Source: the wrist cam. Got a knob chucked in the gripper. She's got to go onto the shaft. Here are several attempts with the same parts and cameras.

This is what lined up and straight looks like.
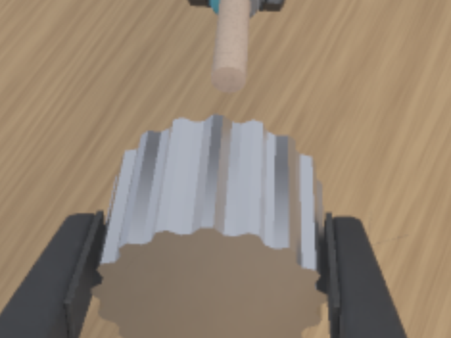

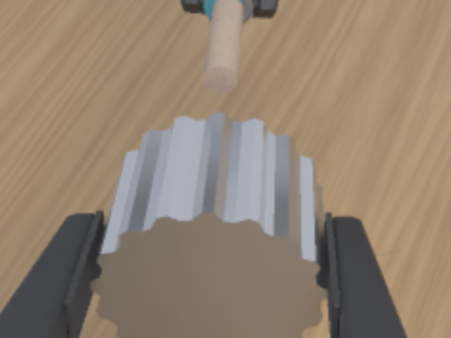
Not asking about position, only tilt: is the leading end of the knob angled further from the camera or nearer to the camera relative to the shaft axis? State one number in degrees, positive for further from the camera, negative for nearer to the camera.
3
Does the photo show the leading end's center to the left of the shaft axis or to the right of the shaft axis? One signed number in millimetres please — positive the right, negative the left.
2
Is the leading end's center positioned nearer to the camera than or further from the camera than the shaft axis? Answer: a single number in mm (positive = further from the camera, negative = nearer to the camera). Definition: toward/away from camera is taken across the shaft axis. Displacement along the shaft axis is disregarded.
0
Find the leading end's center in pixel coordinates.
[219, 192]
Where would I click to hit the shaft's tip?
[220, 79]
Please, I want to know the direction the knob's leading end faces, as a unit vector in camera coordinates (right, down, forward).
[0.02, -0.54, 0.84]
